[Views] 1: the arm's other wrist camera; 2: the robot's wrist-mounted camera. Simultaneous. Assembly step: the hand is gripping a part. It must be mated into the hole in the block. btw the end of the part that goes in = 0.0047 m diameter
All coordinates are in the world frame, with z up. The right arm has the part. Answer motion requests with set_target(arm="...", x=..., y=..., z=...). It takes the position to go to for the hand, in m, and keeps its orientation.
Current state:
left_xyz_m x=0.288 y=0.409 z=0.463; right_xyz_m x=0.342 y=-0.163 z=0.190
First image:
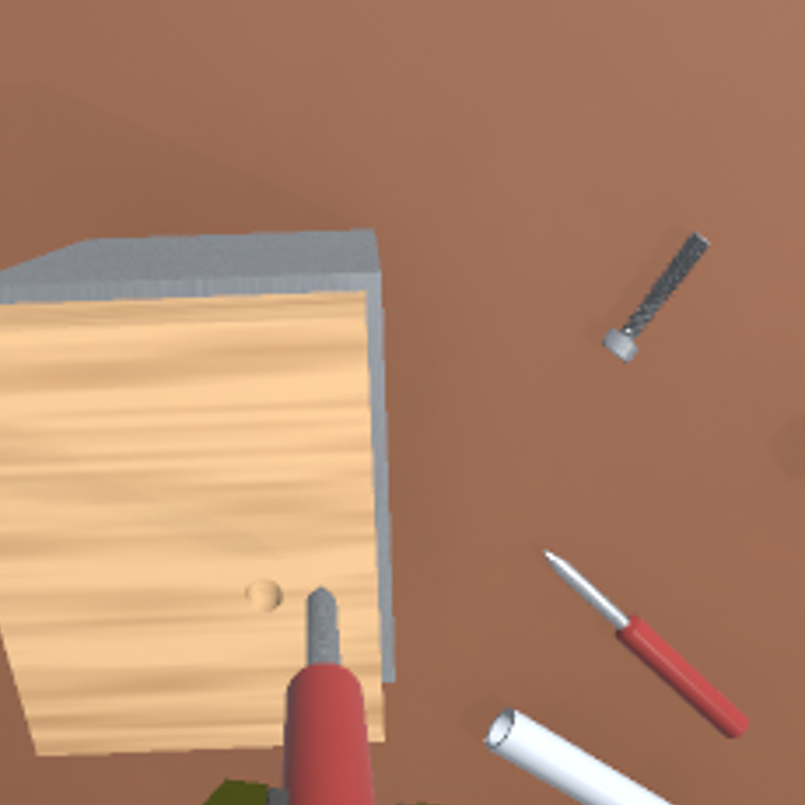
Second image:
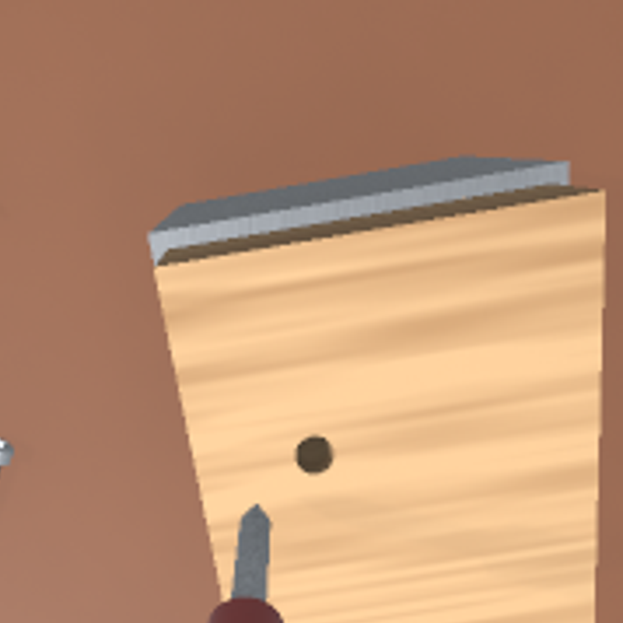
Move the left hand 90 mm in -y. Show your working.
Now at x=0.288 y=0.409 z=0.463
Move by x=0.000 y=-0.090 z=0.000
x: 0.288 + 0.000 = 0.288
y: 0.409 - 0.090 = 0.319
z: 0.463 + 0.000 = 0.463
Answer: set_target(arm="left", x=0.288, y=0.319, z=0.463)
